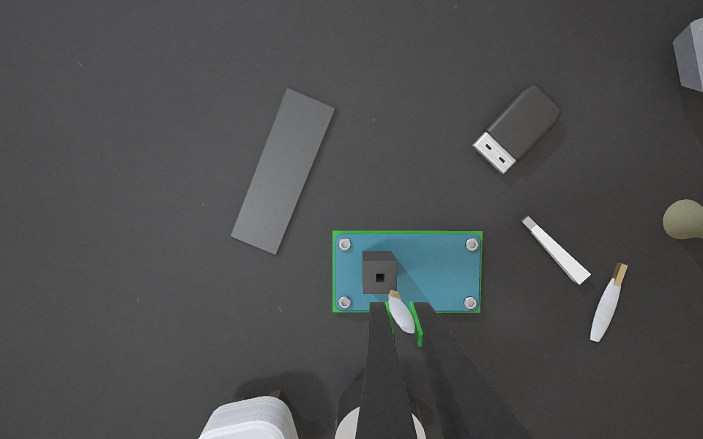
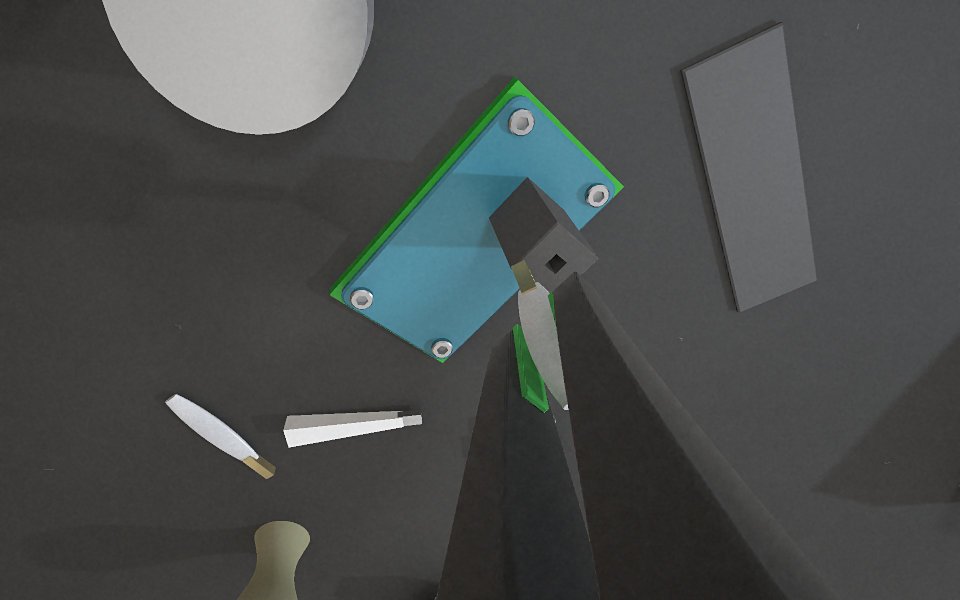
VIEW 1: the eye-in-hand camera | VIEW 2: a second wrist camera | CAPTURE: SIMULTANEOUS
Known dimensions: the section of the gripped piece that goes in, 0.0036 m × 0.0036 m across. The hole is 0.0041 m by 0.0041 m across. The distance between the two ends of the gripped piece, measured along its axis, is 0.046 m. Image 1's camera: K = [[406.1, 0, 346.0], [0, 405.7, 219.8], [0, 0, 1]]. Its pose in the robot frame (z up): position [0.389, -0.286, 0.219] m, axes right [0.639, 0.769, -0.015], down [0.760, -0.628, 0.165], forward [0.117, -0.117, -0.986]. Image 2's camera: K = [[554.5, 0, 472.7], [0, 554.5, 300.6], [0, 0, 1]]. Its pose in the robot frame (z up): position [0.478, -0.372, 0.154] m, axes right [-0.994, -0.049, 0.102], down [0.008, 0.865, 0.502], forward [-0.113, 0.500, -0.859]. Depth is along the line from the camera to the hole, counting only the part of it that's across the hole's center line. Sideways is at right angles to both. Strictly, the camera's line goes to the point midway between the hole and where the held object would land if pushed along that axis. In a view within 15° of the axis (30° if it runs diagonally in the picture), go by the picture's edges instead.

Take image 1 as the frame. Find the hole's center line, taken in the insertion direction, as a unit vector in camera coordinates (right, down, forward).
[0.02, -0.09, 1.00]
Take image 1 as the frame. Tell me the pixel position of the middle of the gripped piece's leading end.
x=393, y=294
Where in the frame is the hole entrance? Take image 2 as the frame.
x=555, y=264
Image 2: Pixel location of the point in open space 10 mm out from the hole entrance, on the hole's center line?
x=567, y=285
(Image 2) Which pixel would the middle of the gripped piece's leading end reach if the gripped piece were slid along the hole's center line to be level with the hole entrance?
x=518, y=264
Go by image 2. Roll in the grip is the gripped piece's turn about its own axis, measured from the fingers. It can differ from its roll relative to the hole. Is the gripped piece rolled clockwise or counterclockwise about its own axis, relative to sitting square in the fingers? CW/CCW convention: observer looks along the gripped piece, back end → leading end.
clockwise
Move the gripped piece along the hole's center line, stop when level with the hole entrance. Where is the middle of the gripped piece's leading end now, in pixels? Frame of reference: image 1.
x=392, y=293
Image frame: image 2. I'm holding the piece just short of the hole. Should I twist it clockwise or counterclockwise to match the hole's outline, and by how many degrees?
Counterclockwise, 22 degrees.
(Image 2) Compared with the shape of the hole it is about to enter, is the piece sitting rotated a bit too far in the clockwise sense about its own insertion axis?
Yes
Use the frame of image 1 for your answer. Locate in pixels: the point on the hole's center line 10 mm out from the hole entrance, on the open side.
x=381, y=283
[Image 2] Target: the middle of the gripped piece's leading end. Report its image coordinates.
x=520, y=268
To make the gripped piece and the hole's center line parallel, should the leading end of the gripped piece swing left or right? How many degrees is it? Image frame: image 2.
left, 1°
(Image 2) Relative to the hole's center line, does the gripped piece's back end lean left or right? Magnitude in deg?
left, 1°
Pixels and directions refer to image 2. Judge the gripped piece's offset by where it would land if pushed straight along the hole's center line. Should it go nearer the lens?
No
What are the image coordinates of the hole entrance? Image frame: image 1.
x=380, y=277
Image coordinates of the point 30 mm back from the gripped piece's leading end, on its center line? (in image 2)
x=553, y=345
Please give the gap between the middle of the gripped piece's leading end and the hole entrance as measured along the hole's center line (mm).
1.7 mm
